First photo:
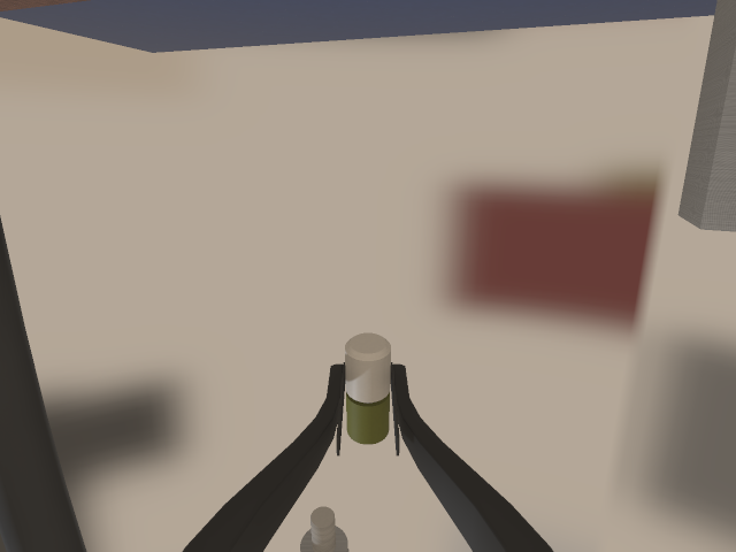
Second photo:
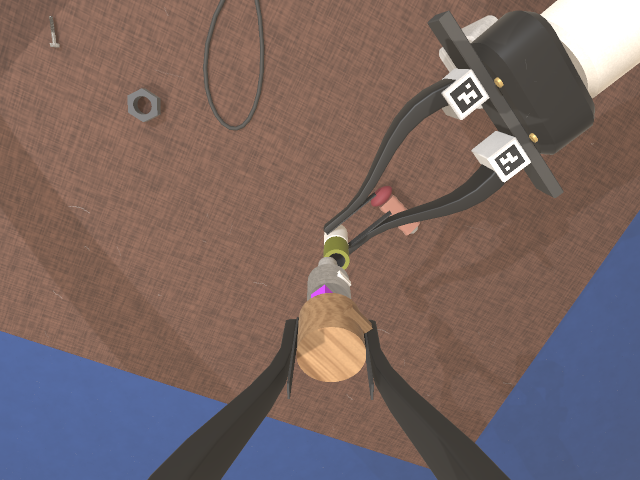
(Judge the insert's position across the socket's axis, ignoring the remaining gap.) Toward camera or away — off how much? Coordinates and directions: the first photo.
6 mm toward the camera.
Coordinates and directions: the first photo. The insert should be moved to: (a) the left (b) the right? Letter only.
b
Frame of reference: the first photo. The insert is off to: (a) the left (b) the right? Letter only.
a
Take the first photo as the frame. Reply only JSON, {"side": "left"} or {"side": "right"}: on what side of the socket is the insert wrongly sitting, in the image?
{"side": "left"}
